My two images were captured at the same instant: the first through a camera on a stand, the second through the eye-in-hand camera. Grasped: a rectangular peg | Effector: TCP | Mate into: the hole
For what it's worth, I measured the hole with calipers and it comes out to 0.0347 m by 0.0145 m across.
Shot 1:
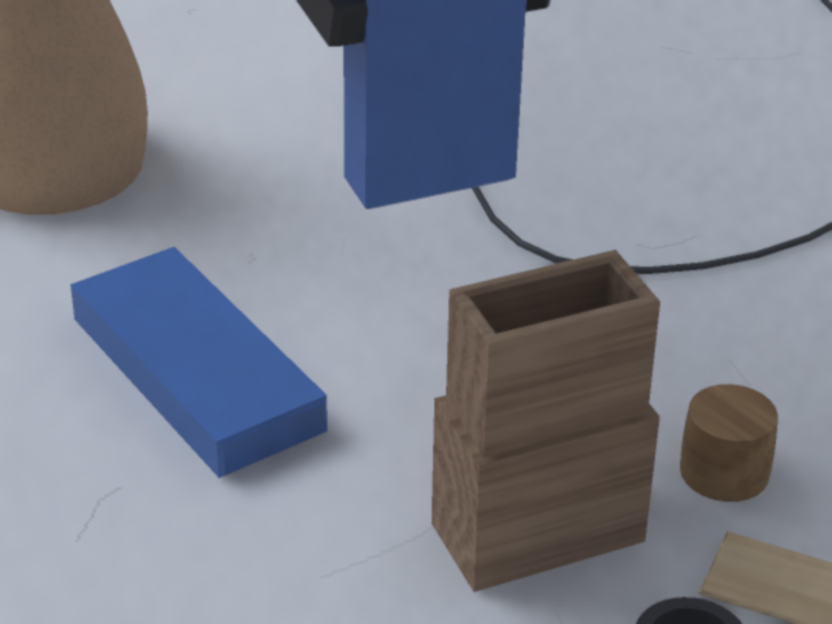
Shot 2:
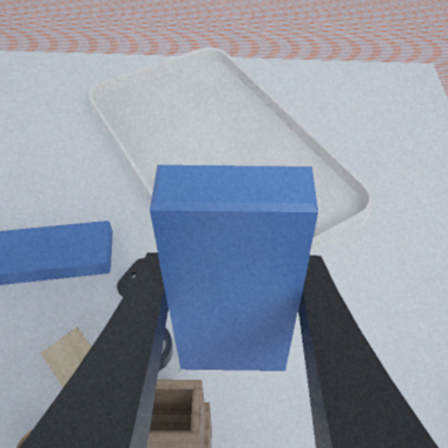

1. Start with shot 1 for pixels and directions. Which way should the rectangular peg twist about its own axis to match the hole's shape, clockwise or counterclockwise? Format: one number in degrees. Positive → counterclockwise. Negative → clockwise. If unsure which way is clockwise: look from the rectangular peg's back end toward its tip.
0.8
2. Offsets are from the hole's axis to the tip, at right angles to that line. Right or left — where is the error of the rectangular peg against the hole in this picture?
Left
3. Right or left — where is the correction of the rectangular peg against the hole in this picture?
Right
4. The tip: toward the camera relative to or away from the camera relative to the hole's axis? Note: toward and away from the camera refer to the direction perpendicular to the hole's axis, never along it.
toward
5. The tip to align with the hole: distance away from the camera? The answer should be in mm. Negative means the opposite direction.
18
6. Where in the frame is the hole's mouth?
(554, 294)
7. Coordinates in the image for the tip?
(430, 182)
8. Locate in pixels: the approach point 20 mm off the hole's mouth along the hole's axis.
(559, 218)
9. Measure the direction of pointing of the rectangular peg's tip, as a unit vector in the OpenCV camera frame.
[-0.02, 0.80, 0.60]
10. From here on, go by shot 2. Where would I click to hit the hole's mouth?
(145, 408)
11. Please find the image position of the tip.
(233, 352)
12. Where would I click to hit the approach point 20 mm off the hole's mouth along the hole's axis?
(137, 389)
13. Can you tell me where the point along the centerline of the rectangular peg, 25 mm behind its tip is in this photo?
(233, 315)
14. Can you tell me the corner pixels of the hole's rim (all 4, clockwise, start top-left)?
(101, 387), (193, 388), (190, 430), (94, 429)
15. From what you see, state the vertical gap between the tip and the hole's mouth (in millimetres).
40 mm
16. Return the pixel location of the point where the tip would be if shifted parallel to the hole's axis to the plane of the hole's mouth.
(232, 396)
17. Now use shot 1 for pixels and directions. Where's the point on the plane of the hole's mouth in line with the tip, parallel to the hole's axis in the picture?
(426, 338)
